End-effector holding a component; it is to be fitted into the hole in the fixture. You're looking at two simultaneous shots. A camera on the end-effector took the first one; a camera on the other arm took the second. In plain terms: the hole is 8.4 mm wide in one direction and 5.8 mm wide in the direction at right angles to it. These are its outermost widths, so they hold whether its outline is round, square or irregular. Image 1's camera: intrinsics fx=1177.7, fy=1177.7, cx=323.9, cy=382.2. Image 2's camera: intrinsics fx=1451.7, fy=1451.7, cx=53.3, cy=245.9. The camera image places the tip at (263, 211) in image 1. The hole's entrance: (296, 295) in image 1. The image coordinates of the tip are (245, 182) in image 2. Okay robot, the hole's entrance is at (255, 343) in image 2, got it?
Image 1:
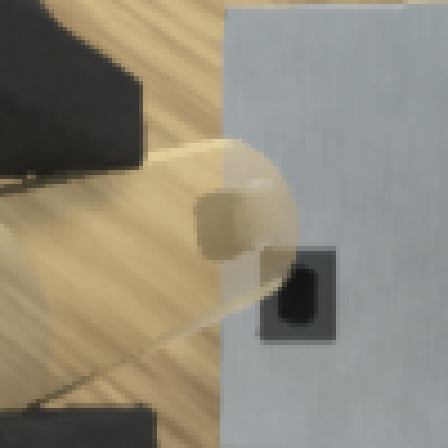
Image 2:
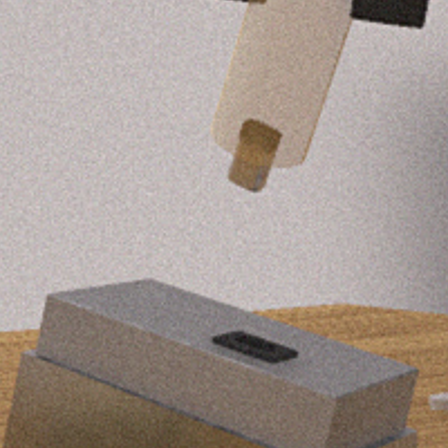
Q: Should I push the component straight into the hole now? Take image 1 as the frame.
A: Not yet. Swing the component's tail end 15° right and 13° up in the image, pivoting on its tip. Roll it 4° clockwise, as seen from its tail end. Move the component 1.3 mm left and 10.1 mm down in the image. Then slide it straight in.
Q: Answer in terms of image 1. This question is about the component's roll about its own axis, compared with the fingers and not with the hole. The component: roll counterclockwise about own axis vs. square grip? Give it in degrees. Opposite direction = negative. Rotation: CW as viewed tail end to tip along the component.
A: -2
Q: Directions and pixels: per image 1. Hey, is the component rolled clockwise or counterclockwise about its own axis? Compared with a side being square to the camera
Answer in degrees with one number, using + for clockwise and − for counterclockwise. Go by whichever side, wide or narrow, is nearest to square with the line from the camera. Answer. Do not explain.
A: 14
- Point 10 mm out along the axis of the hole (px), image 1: (283, 295)
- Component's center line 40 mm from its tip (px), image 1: (62, 280)
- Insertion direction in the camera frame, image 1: [0.16, -0.07, 0.99]
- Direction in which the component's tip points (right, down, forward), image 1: [0.41, -0.28, 0.87]
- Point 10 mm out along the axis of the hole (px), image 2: (267, 293)
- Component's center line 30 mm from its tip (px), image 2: (290, 42)
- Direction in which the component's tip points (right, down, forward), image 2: [-0.20, 0.83, 0.52]
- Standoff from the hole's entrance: 29.3 mm
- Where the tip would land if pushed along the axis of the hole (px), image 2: (213, 327)
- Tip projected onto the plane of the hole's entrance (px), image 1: (305, 225)
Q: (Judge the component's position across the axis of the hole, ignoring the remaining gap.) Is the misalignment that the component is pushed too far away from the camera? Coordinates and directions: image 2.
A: Yes
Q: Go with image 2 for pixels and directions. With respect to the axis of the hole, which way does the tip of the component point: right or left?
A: Left
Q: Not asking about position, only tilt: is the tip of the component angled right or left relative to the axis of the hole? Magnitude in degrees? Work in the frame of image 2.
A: Left, 5°
